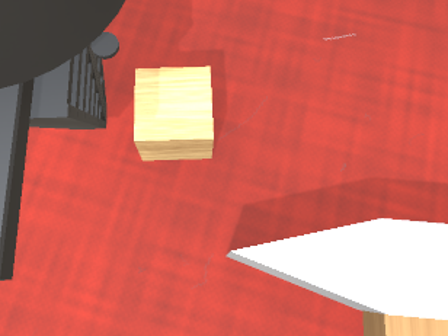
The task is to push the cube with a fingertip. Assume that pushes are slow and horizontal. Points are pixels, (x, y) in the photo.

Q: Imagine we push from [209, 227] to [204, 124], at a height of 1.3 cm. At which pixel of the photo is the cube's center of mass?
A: [174, 115]

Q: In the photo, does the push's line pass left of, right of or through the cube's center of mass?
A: Right of it

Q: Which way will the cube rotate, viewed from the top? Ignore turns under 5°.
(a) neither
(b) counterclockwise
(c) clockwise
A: b
